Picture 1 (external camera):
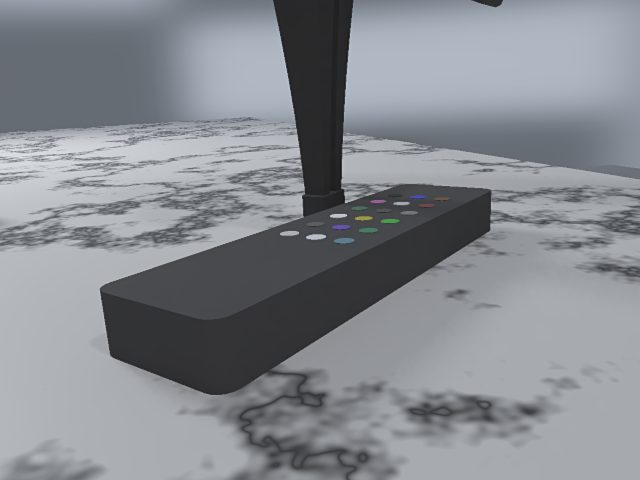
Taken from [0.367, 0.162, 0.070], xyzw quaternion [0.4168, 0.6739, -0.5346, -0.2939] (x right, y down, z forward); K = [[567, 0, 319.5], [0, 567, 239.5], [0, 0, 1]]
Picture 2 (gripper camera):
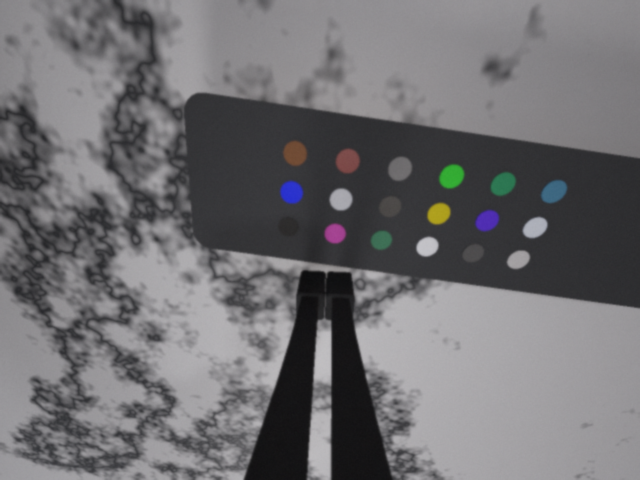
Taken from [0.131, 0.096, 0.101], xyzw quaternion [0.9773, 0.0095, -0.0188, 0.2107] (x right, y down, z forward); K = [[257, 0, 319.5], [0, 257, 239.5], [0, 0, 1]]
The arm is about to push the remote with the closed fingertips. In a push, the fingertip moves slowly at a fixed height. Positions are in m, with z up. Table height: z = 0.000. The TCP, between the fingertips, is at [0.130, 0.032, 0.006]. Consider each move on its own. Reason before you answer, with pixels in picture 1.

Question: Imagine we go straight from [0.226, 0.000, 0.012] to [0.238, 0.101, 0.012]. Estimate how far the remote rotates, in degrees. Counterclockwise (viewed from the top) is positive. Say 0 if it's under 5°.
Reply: Center of mass: [348, 250]
Path: [127, 261] to [360, 312]
Looking along the push, its line passes 0.055 m right of the center of mass.
Pushing on the right turns it counterclockwise.
Answer: 37

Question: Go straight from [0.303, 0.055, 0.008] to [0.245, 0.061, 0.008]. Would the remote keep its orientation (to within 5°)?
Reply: Center of mass: [348, 250]
Path: [38, 405] to [228, 312]
The line of the push goes through the center of mass.
That leaves almost no lever to turn it.
Answer: Yes.

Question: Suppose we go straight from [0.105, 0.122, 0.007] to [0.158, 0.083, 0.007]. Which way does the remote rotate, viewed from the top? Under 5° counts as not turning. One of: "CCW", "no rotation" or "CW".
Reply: Center of mass: [348, 250]
Path: [526, 224] to [403, 247]
The line of the push goes through the center of mass.
The fingertip meets that side 61° from head-on, so it slides along it, and the force ends up right of the center of mass.
That turns it counterclockwise.
Answer: CCW

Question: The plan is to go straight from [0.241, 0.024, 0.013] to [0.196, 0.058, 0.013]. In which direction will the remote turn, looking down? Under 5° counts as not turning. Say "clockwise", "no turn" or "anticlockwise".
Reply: Center of mass: [348, 250]
Path: [142, 278] to [302, 251]
Looking along the push, its line passes 0.003 m right of the center of mass.
The fingertip meets that side 60° from head-on, so it slides along it, and the force ends up right of the center of mass.
That turns it counterclockwise.
Answer: anticlockwise
